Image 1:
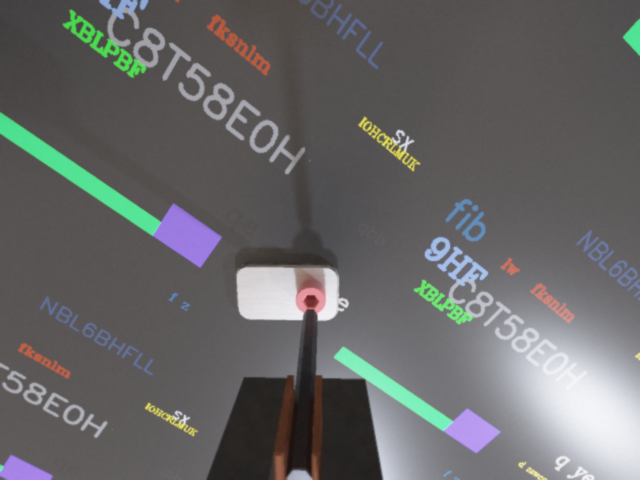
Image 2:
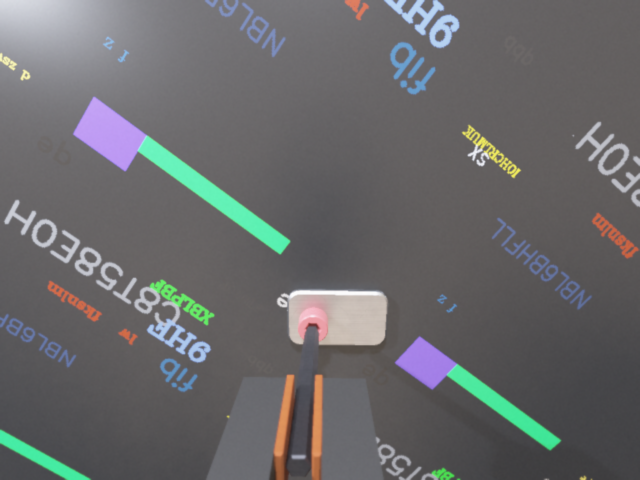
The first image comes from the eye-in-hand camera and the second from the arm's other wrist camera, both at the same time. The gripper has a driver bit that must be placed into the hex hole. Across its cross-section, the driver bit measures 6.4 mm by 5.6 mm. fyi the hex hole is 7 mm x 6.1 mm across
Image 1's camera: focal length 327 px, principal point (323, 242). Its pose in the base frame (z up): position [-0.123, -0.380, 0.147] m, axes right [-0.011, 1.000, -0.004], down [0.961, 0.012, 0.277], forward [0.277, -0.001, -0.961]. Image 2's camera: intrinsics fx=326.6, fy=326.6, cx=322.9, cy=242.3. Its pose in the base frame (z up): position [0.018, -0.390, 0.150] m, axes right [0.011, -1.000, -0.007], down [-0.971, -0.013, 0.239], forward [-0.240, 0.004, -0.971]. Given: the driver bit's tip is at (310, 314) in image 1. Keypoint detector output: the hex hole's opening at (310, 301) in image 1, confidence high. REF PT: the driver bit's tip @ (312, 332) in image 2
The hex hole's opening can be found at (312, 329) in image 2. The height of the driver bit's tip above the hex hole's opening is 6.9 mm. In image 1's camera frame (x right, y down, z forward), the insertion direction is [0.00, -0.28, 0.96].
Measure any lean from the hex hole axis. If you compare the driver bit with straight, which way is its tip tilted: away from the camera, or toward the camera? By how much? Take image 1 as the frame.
Toward the camera, 4 degrees
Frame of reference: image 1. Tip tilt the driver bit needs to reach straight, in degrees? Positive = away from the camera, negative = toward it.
+4°
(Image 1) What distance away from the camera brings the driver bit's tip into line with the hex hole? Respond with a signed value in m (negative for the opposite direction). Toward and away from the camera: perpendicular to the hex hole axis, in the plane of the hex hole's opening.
-0.0026
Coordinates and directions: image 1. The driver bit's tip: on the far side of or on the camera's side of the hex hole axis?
far side
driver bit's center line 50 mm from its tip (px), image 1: (303, 409)
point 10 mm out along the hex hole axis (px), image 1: (309, 312)
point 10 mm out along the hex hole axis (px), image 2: (312, 341)
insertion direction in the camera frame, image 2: [0.01, -0.24, 0.97]
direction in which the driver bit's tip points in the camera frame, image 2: [0.01, -0.18, 0.98]
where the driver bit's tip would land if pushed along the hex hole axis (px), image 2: (312, 324)
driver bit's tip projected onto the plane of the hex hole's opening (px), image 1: (311, 306)
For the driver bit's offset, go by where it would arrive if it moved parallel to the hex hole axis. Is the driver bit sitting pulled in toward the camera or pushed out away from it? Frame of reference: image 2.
Pulled in toward the camera, 2.6 mm.
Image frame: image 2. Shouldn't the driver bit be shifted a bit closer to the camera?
No
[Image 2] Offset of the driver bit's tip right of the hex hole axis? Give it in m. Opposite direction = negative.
-0.0003
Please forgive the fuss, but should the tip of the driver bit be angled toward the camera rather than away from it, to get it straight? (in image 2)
Yes
